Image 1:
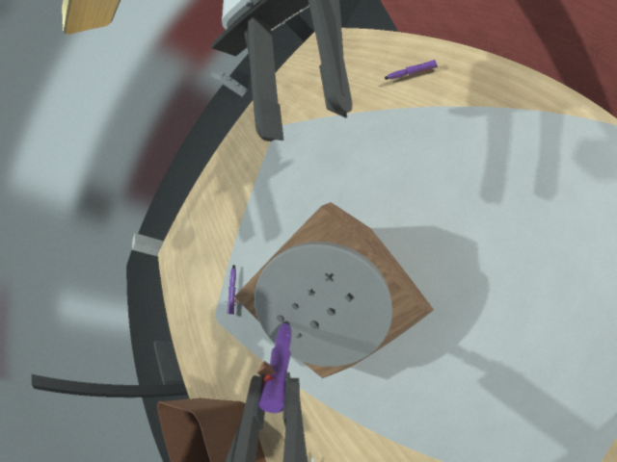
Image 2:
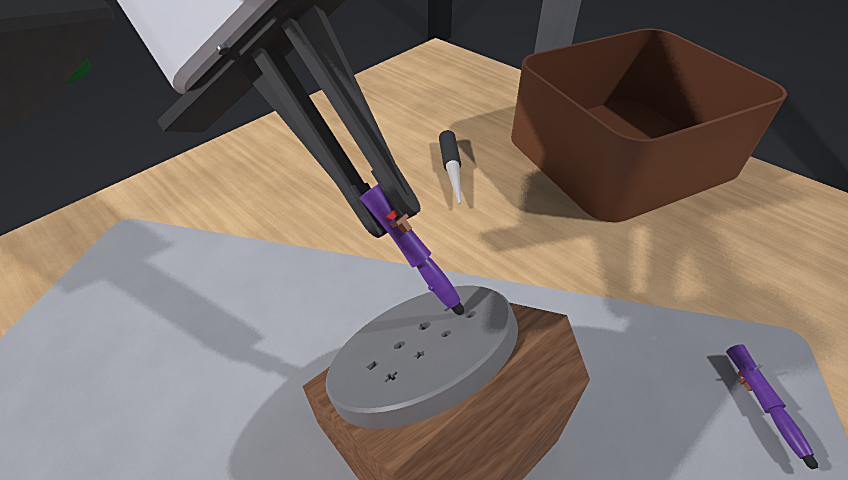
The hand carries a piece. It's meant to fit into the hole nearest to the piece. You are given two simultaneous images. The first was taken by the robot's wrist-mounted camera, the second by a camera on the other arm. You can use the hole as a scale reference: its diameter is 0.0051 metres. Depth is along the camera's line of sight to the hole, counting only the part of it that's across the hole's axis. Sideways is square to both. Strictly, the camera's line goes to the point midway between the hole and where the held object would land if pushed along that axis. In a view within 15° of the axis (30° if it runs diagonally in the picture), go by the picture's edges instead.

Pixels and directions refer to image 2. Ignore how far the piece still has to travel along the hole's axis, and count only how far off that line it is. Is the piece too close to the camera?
No.

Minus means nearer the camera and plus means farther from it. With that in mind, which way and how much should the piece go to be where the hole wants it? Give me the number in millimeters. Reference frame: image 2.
-3.2 mm

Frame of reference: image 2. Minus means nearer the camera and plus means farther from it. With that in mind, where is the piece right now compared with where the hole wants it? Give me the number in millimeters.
+3.2 mm

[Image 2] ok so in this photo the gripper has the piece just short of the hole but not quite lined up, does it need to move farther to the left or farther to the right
farther to the right

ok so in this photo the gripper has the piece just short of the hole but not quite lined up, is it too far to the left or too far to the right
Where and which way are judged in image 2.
too far to the left

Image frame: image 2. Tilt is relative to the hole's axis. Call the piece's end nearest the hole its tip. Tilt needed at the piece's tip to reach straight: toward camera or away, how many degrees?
Away, 5°

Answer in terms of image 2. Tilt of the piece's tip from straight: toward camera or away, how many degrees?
Toward, 5°

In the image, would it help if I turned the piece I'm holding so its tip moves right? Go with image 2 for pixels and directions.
No
